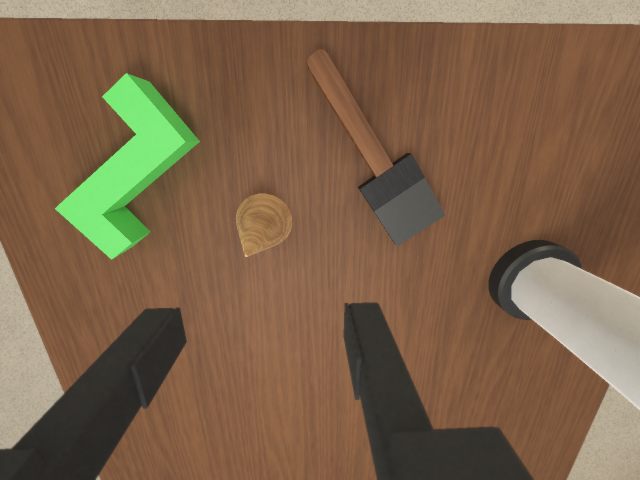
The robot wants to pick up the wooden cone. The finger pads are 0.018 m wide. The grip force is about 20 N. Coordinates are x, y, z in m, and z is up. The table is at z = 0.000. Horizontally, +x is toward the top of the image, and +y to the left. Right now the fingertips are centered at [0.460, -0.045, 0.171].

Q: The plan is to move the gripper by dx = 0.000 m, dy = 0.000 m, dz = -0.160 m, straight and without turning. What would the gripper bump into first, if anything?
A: The wooden cone
